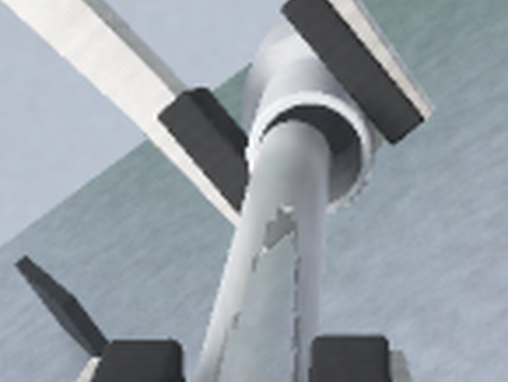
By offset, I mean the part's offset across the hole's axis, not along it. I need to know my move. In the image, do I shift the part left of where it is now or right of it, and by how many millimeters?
Right of it, 2 mm
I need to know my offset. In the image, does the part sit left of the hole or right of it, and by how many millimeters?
Left of it, 2 mm
